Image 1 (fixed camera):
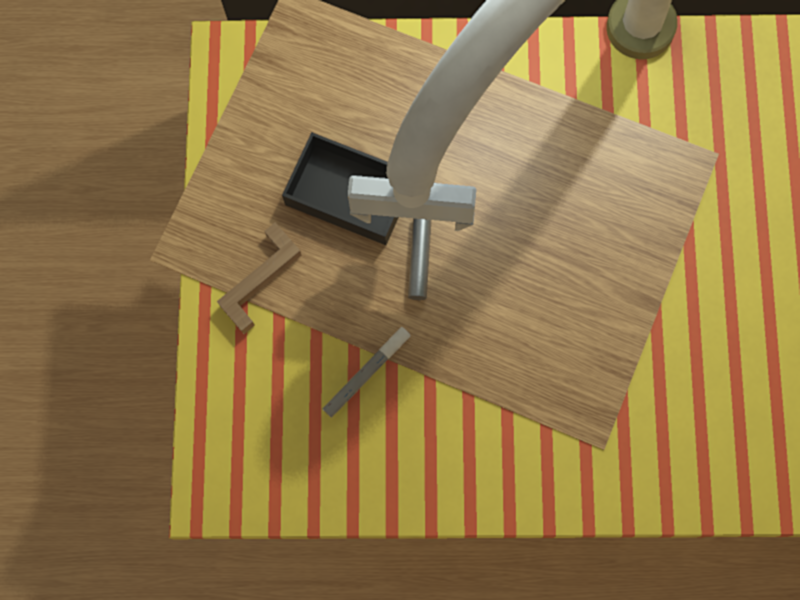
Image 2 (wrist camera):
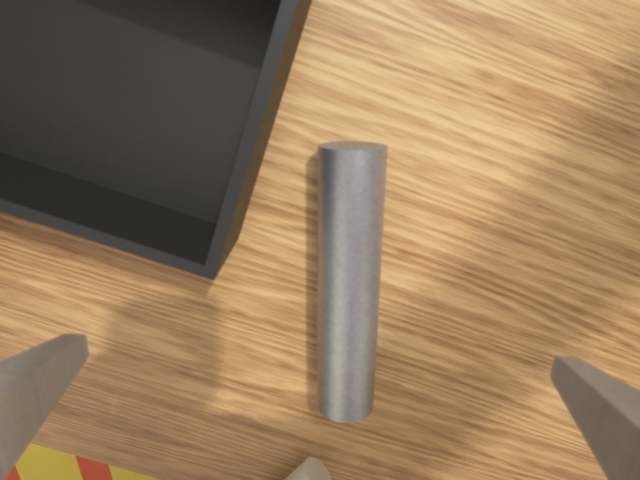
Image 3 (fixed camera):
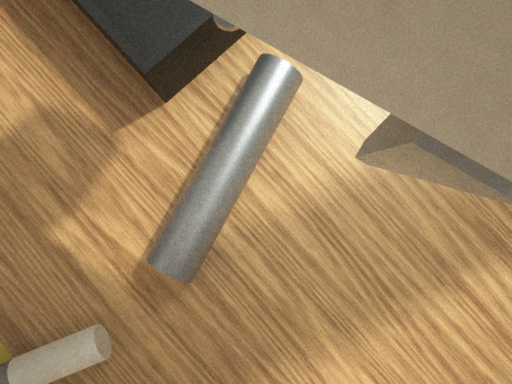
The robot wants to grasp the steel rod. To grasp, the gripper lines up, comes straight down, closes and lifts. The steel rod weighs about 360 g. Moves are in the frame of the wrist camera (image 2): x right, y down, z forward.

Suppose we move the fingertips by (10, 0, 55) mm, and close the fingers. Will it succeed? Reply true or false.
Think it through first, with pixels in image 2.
Open fingertips: (200, 305) and (497, 318)
Their height above the table: 31 mm
Way in: clear.
Between the pads: nothing. They close 7 mm short of it.
Answer: false

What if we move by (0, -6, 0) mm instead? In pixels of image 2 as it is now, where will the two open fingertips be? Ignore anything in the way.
(87, 315) and (552, 336)

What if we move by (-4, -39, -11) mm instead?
(34, 158) and (559, 180)

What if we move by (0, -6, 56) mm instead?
(171, 290) and (467, 303)
